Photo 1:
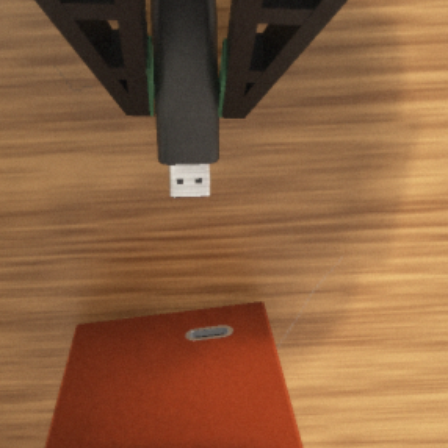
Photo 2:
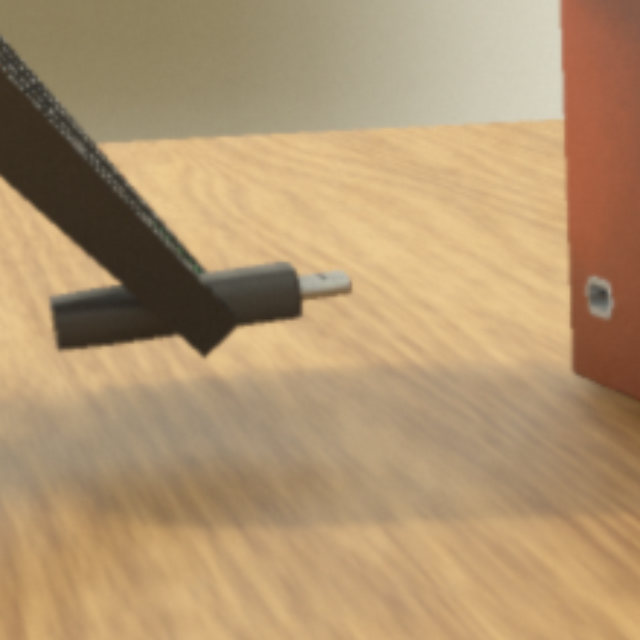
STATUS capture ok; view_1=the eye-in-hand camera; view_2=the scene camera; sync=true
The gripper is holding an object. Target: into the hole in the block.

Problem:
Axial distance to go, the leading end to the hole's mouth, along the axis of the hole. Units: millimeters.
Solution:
35.1 mm
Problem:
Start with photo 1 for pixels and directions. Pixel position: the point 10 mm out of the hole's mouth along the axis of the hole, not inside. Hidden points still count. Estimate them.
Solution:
[204, 295]
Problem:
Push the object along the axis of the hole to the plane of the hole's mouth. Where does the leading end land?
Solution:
[209, 343]
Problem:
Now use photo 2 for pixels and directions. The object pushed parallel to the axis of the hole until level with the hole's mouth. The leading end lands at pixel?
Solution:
[598, 264]
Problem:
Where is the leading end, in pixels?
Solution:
[347, 281]
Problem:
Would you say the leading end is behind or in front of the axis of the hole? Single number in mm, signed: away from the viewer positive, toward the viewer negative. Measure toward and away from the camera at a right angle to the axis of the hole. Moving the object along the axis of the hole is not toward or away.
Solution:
-0.6
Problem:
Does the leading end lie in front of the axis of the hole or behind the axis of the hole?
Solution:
in front
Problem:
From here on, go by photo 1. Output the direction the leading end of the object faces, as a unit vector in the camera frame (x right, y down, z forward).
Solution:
[0.03, 0.92, 0.38]
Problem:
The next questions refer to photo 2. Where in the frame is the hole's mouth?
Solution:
[599, 297]
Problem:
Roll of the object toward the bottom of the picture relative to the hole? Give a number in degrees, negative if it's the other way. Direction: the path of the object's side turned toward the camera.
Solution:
1
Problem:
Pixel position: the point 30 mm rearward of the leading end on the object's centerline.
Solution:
[123, 313]
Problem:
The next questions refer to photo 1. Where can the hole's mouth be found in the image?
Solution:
[209, 333]
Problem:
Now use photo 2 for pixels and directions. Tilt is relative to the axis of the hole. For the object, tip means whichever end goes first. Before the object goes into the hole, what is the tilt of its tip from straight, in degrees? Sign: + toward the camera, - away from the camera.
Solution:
+6°
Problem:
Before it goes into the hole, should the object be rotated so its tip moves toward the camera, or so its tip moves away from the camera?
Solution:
It should be rotated so its tip moves away from the camera.
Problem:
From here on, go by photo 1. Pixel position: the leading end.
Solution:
[189, 196]
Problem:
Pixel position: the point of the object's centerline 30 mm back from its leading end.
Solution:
[184, 35]
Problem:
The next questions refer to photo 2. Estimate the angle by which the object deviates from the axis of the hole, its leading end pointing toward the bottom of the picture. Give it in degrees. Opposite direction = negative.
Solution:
-4
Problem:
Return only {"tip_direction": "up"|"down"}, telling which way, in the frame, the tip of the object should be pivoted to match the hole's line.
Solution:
{"tip_direction": "down"}
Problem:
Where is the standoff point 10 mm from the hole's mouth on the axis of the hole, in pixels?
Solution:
[528, 302]
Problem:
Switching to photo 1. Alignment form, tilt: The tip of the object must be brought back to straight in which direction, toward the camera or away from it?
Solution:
The tip must be brought back 5° away from the camera.
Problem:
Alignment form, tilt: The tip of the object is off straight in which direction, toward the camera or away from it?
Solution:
The tip is off straight by 5° toward the camera.
